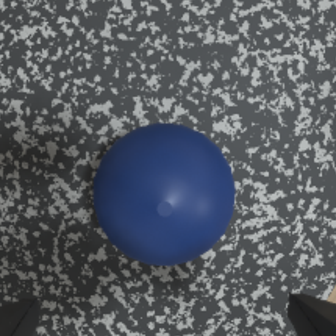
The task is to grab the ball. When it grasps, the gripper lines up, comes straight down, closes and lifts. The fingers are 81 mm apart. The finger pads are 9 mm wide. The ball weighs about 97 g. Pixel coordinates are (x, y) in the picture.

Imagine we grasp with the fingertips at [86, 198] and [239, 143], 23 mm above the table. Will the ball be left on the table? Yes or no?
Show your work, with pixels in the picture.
Way in: clear.
The fingers overlap it by 44 mm from their tips.
Width at the pads: 65 mm
Once gripped, the pads press on it about 10° from head-on.
Weight: about 97 g
Center of mass: [164, 194], 10 mm horizontally from the middle of where it's gripped
The pads can hold that.
Answer: No
